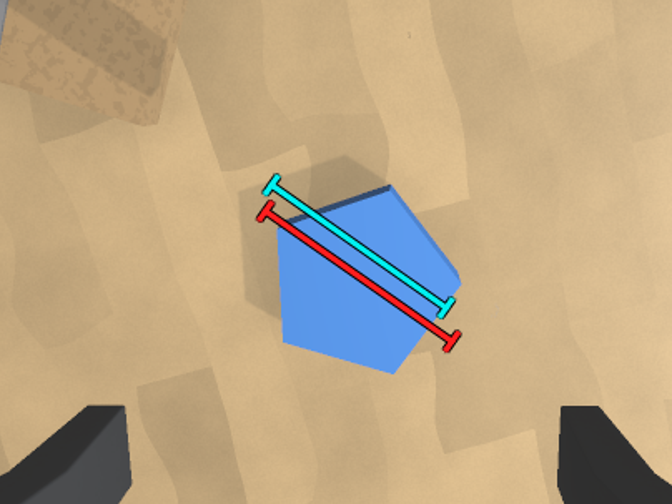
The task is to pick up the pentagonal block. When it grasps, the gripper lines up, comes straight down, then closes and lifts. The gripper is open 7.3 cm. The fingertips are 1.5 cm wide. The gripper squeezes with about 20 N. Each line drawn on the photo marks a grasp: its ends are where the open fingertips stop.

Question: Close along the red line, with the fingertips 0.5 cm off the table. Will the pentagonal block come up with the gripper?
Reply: Yes
